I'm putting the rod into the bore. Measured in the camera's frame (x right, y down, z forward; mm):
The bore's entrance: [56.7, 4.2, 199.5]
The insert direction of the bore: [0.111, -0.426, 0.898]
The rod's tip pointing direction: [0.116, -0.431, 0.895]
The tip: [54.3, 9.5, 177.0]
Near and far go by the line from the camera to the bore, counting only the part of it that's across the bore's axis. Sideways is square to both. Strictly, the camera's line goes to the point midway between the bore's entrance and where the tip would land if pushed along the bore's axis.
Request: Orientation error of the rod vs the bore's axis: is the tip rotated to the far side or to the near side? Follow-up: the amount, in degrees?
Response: 0.2 degrees to the near side

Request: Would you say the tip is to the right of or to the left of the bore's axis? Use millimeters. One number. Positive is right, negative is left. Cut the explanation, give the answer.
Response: 2.1

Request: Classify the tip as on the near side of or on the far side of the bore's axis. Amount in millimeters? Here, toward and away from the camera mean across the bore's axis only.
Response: 4.5 mm to the near side

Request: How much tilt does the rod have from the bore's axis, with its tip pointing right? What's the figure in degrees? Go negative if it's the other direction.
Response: 0.3
